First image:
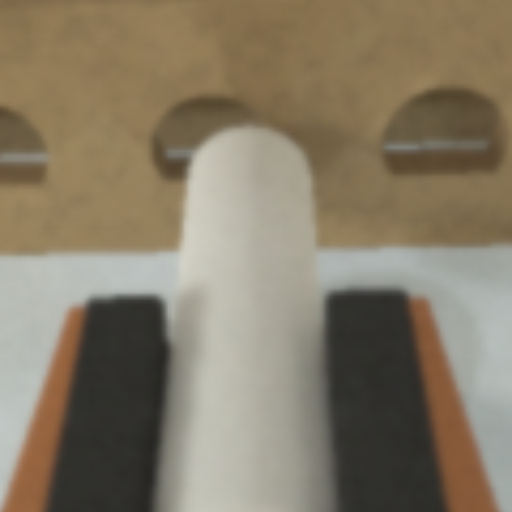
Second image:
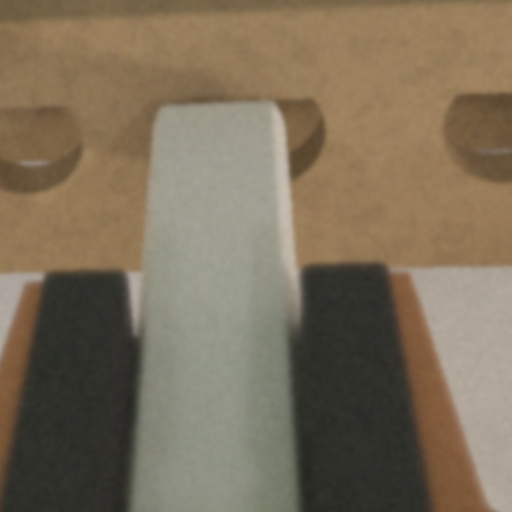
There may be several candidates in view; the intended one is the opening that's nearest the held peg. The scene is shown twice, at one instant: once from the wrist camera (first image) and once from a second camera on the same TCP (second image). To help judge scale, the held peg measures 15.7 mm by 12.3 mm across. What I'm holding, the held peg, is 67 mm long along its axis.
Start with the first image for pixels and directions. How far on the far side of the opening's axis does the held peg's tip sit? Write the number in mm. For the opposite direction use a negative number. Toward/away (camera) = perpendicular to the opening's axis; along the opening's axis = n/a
+2.0
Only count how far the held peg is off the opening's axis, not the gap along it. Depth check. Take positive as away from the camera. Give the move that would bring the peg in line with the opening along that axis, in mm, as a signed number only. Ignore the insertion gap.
-2.0
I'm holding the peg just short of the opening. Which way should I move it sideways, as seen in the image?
Left.
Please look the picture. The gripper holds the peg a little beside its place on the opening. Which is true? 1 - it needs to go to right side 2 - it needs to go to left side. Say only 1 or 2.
2
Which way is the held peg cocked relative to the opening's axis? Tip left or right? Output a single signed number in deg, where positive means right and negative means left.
0
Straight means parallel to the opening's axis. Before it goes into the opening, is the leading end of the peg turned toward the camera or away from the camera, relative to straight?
away
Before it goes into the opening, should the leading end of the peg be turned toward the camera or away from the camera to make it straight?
toward
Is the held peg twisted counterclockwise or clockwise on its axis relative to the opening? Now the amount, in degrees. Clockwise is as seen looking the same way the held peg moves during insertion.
Counterclockwise, 1°
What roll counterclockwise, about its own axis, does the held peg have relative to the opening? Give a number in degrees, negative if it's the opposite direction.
+1
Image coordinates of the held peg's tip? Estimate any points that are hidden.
(249, 177)
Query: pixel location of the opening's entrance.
(211, 150)
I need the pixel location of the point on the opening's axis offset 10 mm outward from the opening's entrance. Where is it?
(209, 189)
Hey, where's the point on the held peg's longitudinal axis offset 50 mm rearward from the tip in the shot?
(247, 440)
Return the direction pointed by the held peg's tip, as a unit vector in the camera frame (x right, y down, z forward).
[0.10, -0.48, 0.87]
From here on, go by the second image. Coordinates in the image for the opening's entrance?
(259, 133)
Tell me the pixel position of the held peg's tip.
(218, 132)
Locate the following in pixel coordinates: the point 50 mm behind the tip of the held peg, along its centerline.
(217, 444)
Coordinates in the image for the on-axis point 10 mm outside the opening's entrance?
(261, 177)
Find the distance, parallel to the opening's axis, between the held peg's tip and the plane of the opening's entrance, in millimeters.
3.4 mm
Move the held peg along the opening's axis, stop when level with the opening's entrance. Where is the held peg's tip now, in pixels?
(218, 118)
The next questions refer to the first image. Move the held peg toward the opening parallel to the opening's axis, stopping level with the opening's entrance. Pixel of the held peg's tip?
(249, 164)
